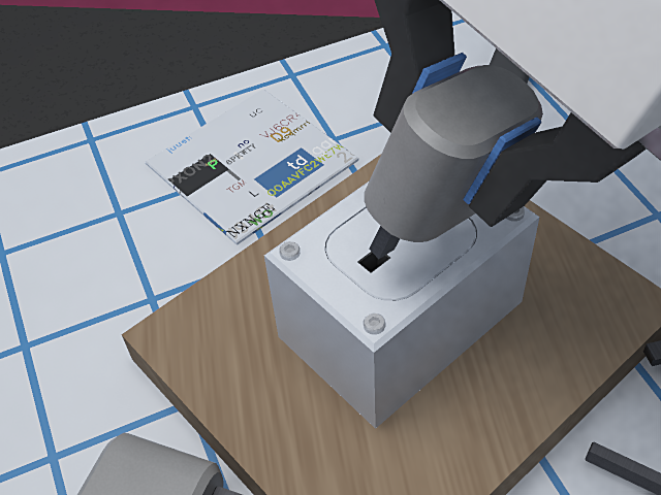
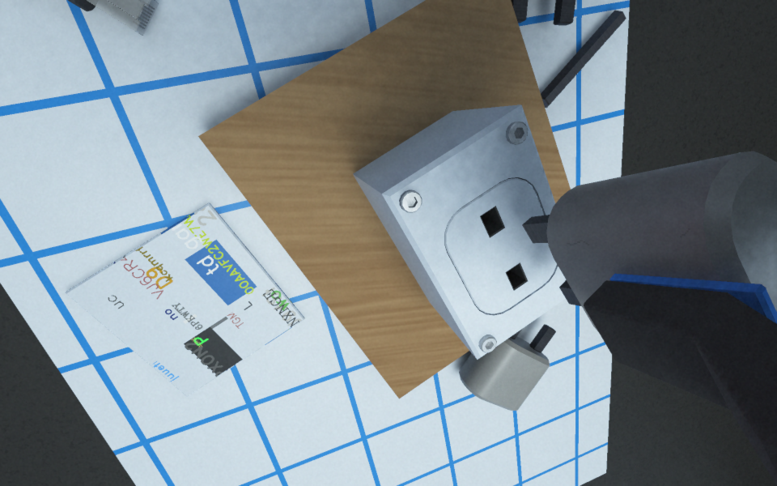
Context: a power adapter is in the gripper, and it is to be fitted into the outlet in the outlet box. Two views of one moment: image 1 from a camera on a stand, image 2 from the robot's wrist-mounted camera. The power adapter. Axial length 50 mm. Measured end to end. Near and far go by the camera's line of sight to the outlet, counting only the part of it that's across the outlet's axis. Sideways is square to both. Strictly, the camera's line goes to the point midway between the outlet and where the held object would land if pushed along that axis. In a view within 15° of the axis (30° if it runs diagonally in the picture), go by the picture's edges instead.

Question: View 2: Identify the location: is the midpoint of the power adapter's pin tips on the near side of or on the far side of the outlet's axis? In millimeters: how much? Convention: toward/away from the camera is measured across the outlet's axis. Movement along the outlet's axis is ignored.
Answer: Far side, 6.6 mm
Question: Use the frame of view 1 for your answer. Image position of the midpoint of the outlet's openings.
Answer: [401, 239]
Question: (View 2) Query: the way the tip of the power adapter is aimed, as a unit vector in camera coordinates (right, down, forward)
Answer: [-0.32, 0.01, 0.95]
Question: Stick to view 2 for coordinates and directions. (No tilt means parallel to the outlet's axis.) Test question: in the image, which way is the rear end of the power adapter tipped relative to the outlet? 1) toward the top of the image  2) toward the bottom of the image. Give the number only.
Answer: 1
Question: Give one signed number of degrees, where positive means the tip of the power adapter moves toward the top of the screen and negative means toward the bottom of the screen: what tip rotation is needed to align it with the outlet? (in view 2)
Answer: 18
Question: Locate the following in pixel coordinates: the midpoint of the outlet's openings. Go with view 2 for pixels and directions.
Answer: [505, 250]
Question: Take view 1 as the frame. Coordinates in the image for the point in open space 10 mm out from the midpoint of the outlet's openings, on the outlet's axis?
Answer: [401, 216]
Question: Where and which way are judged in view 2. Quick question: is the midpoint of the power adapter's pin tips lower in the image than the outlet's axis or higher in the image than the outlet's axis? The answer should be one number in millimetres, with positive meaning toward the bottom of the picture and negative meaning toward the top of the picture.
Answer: -3.3
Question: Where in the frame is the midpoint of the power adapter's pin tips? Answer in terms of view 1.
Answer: [407, 234]
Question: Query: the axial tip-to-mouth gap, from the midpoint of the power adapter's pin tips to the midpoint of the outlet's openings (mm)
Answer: 10.8 mm
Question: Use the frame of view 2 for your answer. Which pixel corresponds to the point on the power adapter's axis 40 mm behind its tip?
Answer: [715, 269]
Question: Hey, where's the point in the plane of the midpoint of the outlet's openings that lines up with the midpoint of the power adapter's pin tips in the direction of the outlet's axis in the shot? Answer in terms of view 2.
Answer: [525, 249]
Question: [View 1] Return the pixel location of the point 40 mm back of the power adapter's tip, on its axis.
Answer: [463, 132]
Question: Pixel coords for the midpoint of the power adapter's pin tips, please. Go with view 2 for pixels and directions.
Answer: [549, 261]
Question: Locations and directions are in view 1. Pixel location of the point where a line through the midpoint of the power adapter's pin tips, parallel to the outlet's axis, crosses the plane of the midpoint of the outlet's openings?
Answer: [407, 258]
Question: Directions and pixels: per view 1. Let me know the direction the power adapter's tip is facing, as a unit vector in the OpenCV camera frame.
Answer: [-0.27, 0.61, 0.75]
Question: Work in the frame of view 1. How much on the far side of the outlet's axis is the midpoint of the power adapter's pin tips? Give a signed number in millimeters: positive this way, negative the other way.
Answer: -7.2
